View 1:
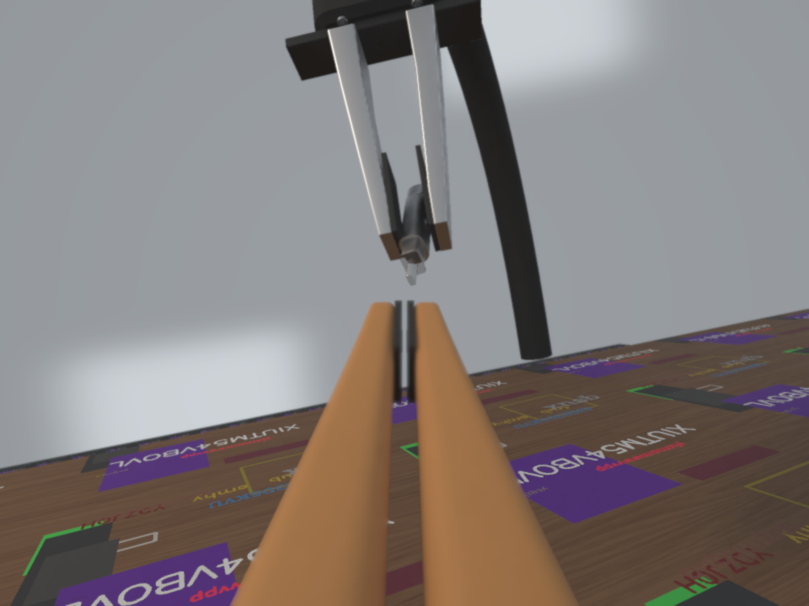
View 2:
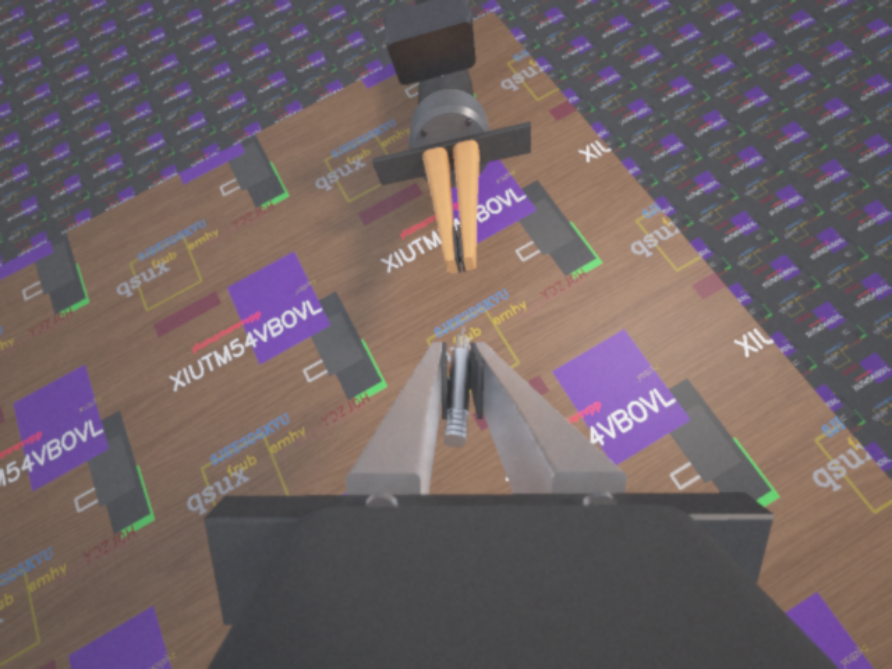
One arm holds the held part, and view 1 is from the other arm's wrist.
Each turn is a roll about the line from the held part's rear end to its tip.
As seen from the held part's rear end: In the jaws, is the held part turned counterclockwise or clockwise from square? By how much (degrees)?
Clockwise, 11.4°
